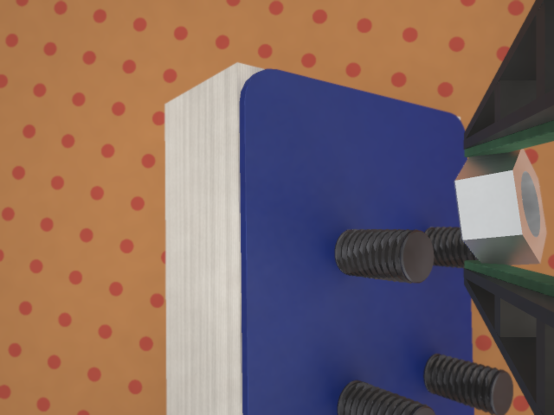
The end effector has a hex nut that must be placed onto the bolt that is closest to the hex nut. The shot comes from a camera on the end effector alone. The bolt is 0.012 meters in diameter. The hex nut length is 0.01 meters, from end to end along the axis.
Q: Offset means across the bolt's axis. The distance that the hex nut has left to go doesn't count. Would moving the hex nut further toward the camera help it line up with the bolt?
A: Yes
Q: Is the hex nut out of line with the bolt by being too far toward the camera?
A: No
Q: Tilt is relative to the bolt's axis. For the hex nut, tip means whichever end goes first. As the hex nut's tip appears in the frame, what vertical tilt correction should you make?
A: Tip tilted up
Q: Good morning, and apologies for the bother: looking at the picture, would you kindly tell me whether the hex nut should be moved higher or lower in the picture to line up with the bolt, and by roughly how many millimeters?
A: Lower, by 9.6 mm
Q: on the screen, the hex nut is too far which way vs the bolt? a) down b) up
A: b
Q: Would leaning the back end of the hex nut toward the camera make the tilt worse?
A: No
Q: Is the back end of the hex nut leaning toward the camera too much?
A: No
